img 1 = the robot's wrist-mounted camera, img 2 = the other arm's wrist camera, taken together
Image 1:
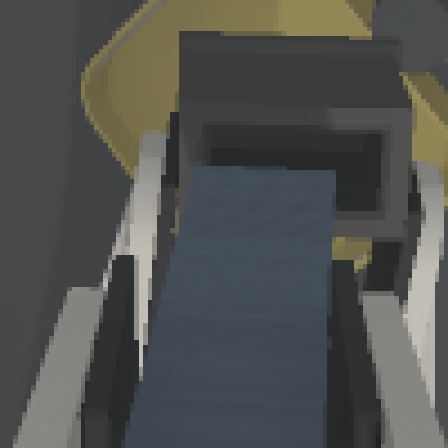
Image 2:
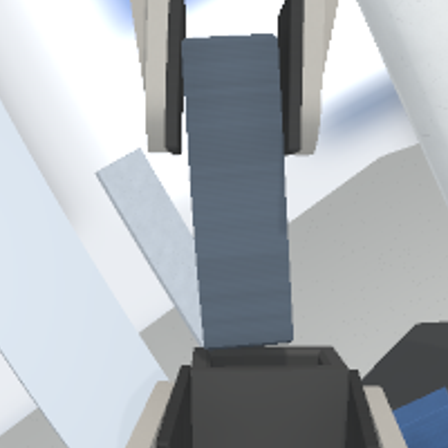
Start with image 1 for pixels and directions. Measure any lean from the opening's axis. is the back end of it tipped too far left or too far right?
left

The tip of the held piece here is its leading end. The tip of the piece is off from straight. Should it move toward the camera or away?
away

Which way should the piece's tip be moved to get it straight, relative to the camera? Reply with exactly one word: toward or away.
away

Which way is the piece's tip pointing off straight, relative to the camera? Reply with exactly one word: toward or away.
toward

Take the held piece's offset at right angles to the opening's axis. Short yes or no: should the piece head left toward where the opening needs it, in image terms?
No

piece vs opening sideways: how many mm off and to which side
4.2 mm, left

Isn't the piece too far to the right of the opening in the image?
No
